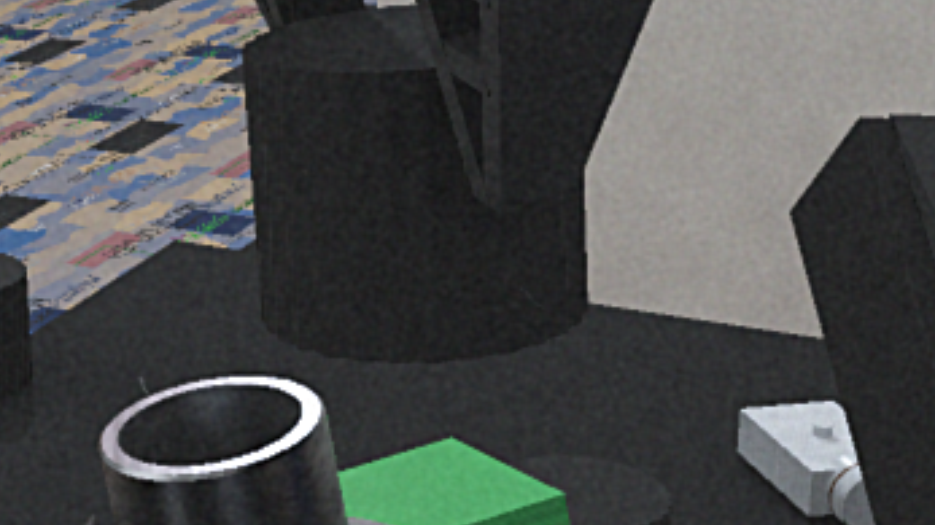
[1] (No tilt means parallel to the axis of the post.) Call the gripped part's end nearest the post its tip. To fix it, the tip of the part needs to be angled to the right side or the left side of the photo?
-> It needs to be angled to the right side.
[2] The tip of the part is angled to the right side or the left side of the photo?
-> It is angled to the left side.
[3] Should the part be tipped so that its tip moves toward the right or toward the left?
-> Its tip should move toward the right.
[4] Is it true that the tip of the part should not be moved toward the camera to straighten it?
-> Yes
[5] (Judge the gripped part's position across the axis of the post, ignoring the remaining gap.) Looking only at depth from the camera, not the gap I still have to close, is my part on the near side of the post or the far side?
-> It's on the near side.
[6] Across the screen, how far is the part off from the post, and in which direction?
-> 24.5 mm to the right
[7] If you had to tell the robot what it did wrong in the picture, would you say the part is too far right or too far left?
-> I'd say it's too far right.
